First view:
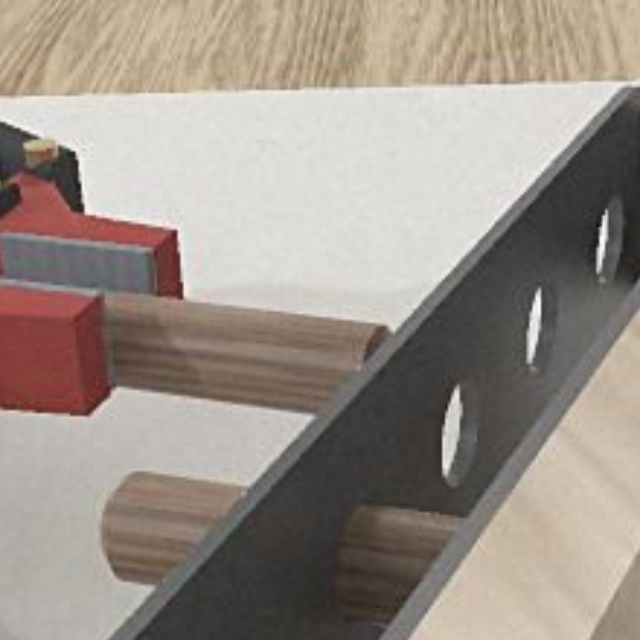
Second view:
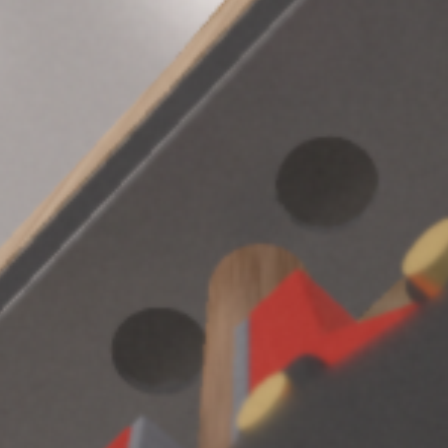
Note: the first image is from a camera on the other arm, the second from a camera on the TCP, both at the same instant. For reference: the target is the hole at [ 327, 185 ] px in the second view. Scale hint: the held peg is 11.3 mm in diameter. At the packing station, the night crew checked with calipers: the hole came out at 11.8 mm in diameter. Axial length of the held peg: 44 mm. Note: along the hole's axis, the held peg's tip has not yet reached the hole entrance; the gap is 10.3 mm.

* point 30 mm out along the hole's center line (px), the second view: (345, 298)
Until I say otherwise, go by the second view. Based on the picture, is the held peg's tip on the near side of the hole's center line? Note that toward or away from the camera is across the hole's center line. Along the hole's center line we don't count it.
no
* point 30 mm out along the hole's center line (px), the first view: (194, 399)
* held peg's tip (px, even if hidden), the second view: (261, 287)
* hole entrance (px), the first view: (441, 430)
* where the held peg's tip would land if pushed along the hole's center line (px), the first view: (475, 385)
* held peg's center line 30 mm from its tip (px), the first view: (157, 344)
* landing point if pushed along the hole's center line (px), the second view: (259, 250)
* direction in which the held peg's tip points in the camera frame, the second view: [-0.01, -0.39, 0.92]
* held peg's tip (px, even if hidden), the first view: (390, 376)
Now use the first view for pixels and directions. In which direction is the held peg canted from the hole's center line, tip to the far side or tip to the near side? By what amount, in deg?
far side, 1.3°
